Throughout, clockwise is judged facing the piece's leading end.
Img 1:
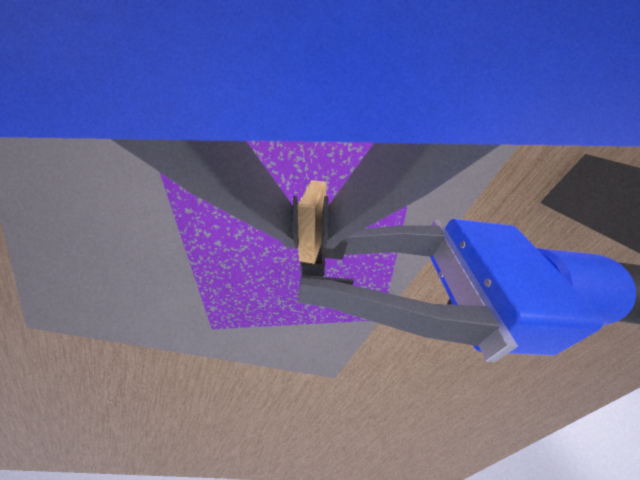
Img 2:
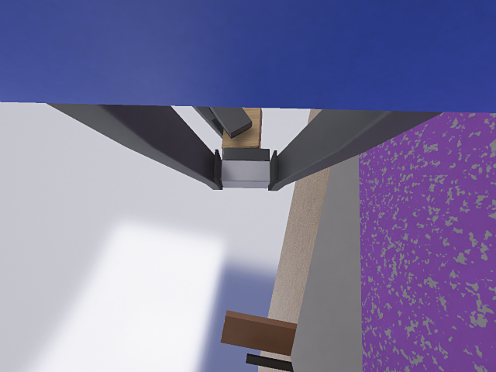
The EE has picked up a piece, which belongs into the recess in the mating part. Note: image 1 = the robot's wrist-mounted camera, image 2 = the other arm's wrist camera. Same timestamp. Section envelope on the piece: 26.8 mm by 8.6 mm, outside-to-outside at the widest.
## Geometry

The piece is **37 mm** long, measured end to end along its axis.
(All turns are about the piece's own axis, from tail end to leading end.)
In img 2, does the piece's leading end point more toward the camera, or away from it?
Toward
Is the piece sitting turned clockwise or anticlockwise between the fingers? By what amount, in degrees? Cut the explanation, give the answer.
14 degrees anticlockwise
